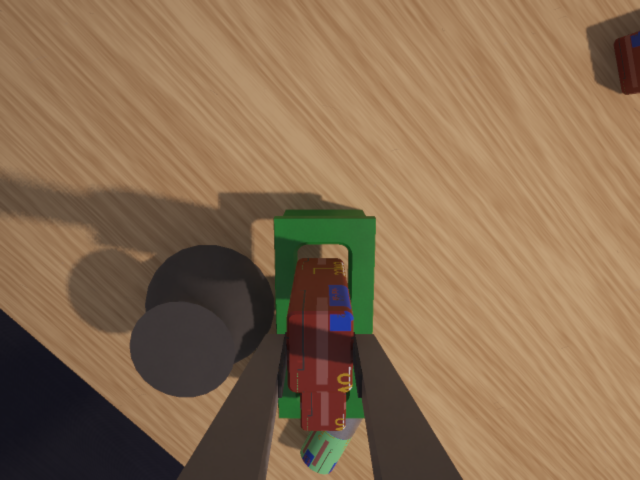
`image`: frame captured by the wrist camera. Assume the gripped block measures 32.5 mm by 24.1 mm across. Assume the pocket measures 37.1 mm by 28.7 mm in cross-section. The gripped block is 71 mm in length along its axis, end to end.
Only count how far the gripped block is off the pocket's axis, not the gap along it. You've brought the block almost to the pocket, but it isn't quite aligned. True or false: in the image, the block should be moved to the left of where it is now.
False
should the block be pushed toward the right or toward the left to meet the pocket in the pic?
toward the right
